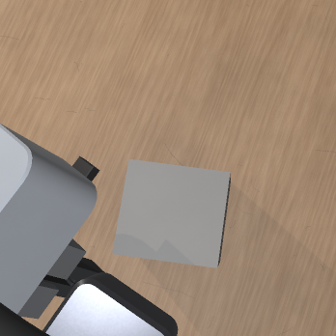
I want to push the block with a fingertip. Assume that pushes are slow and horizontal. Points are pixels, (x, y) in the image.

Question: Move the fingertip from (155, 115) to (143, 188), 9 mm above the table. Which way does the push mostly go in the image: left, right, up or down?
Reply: down

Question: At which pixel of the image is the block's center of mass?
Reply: (177, 214)

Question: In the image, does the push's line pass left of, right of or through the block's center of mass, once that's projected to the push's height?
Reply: Left of it

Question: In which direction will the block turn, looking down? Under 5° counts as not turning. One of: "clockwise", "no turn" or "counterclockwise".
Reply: counterclockwise
